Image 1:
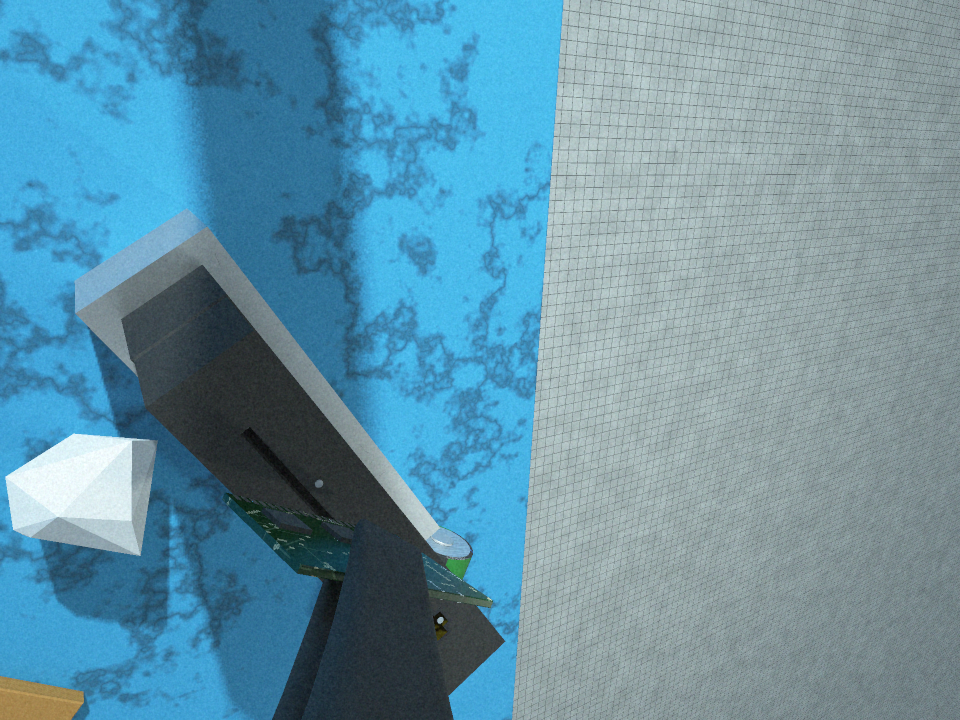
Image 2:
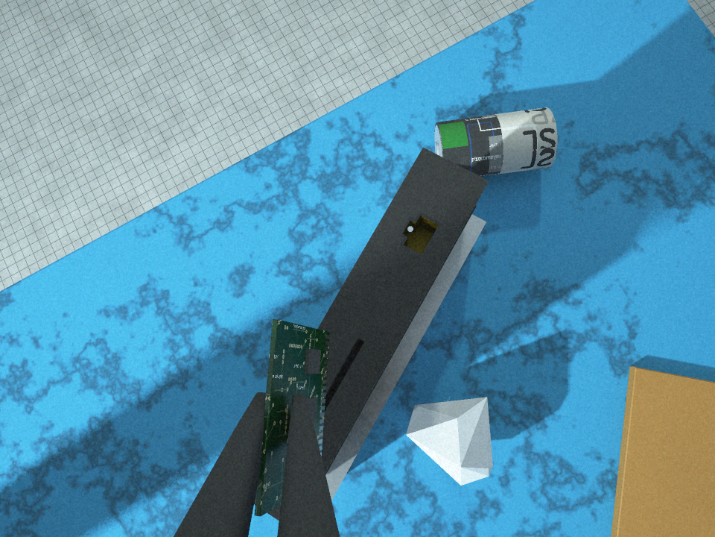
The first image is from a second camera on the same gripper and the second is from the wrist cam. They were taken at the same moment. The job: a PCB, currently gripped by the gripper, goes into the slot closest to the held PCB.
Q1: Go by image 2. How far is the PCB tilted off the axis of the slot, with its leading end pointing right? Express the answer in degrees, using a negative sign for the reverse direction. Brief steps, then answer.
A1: Leading end at (323, 404)
30 mm back along its center line: (282, 411)
If it were straight, that would be at (305, 417)
The difference has a component of 22.9 px left
At about 3.82 px/mm, that's 22.9 / 3.82 = 6.0 mm
Its rear end leans asin(6.0 / 30) = 12° that way, so its leading end points right
Answer: 12
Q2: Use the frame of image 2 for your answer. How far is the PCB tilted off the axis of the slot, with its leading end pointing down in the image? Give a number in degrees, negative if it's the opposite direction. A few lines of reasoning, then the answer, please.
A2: Leading end at (323, 404)
30 mm back along its center line: (282, 411)
If it were straight, that would be at (305, 417)
The difference has a component of 6.0 px up in the image
At about 4.01 px/mm, that's 6.0 / 4.01 = 1.5 mm
Its rear end leans asin(1.5 / 30) = 3° that way, so its leading end points down in the image
Answer: 3
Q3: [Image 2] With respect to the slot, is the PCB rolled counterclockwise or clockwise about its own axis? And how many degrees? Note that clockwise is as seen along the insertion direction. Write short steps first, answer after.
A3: Across its leading end, its midline runs from (317, 479) to (328, 333)
Matched to the slot, that would run from (287, 467) to (357, 342)
So it's rolled about 27° counterclockwise
Answer: 27 degrees counterclockwise
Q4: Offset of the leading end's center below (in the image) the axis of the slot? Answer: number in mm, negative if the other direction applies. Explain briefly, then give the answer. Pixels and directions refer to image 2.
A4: Leading end at (323, 404), slot at (326, 400)
Gap along the axis ≈ 10.8 mm
Pushed straight in, it lands at (327, 400)
Its miss has a component of 0.5 px down in the image
Scale that way ≈ 3.04 px/mm
Offset = 0.5 / 3.04 = 0.2 mm
Answer: 0.2
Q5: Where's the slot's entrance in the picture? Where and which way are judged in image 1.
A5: (304, 494)
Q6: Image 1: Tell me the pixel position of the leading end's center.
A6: (316, 518)
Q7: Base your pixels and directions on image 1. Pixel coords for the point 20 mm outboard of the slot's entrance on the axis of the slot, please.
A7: (330, 538)
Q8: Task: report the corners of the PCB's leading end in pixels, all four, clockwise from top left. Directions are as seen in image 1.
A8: (226, 492), (393, 533), (391, 540), (223, 499)
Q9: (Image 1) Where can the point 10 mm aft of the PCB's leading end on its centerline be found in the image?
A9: (335, 533)
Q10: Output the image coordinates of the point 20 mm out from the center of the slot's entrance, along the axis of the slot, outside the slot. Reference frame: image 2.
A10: (317, 407)
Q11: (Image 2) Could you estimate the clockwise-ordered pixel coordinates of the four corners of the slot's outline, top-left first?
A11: (358, 338), (364, 341), (294, 464), (288, 460)
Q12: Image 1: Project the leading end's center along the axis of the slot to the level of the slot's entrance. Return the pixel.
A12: (303, 495)
